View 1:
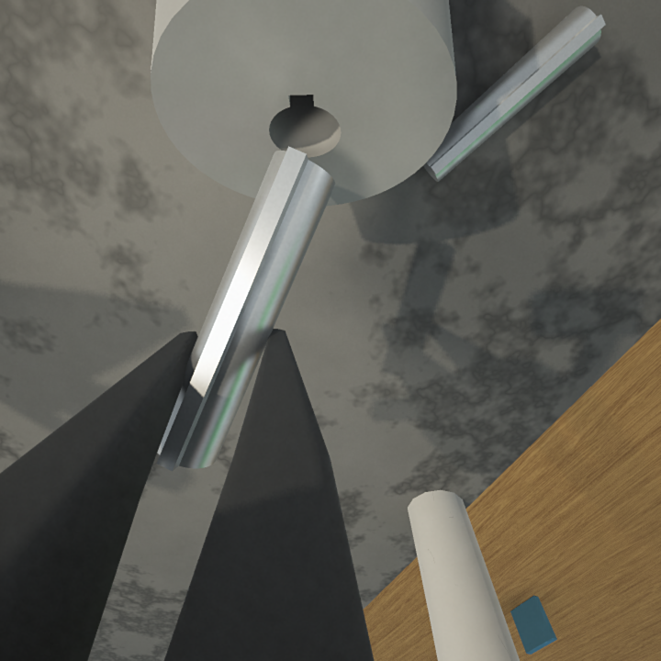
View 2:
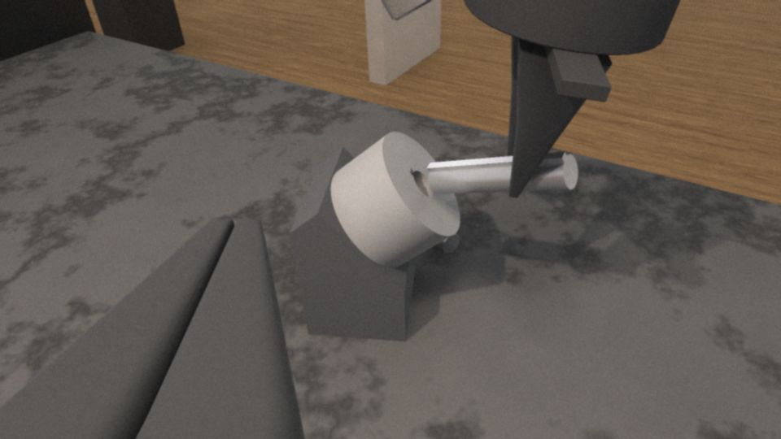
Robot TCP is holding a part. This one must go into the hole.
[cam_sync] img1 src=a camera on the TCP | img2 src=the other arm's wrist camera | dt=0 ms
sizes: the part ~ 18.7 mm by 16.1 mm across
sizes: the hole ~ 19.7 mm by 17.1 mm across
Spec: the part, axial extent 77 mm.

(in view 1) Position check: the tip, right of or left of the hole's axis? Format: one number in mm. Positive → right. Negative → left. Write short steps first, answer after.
Tip at (305, 170), hole at (305, 133)
Gap along the axis ≈ 8.0 mm
Pushed straight in, it lands at (304, 140)
Its miss has a component of 0.4 px left
Scale that way ≈ 4.12 px/mm
Offset = 0.4 / 4.12 = 0.1 mm
Answer: -0.1

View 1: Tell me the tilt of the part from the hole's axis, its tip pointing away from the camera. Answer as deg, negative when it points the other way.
-17

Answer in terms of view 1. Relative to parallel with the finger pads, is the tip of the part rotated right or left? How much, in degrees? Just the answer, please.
26 degrees right

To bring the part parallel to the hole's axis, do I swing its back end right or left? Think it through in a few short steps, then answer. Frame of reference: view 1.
Tip at (305, 170)
50 mm back along its center line: (226, 356)
If it were straight, that would be at (306, 377)
The difference has a component of 87.5 px left
At about 4.28 px/mm, that's 87.5 / 4.28 = 20.4 mm
Its back end leans asin(20.4 / 50) = 24° that way, so its tip points right
Answer: Right

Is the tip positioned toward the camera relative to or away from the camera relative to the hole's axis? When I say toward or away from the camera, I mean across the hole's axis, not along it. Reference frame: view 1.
Away

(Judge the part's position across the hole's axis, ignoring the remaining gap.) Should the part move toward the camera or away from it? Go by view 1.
toward
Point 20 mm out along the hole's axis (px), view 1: (305, 210)
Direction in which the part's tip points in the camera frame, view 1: [0.41, -0.91, -0.08]
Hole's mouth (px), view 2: (423, 183)
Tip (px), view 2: (437, 179)
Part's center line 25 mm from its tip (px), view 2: (475, 177)
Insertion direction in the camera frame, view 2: [-0.74, 0.47, 0.48]
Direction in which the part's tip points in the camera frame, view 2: [-0.75, 0.00, 0.66]
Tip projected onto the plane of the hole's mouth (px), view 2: (426, 186)

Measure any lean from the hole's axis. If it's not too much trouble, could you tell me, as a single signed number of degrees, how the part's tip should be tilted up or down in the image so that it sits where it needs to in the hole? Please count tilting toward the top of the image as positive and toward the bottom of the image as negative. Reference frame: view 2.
-23°

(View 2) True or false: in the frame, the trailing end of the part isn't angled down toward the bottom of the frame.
False
